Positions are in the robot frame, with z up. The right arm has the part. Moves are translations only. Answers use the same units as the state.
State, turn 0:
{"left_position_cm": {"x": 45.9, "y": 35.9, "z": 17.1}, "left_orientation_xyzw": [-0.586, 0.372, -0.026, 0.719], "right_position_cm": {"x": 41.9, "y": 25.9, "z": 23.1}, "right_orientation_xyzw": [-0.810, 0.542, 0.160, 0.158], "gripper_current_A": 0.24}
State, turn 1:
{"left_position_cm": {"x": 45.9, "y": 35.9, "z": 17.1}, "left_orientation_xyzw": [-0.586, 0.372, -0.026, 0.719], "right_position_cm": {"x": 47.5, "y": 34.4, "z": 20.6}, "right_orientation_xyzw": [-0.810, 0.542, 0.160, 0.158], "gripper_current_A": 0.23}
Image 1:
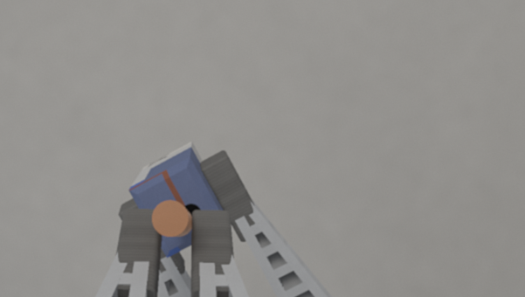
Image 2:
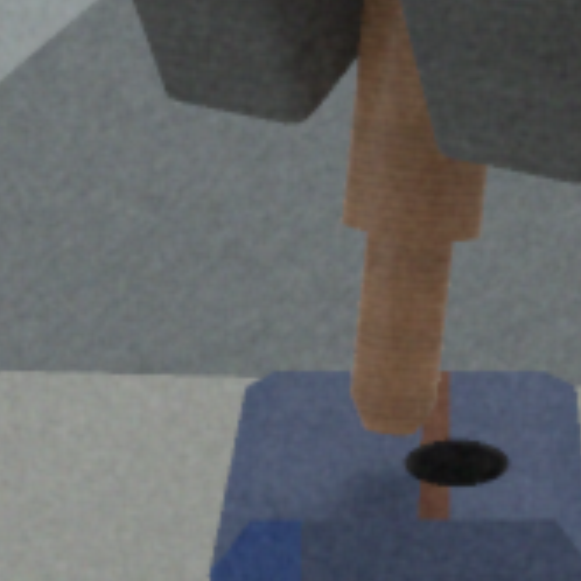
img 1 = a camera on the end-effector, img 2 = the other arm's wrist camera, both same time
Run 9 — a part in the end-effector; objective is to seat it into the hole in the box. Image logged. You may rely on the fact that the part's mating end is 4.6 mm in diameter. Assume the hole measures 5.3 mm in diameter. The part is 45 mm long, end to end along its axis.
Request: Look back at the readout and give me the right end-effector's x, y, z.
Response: {"x": 47.5, "y": 34.4, "z": 20.6}
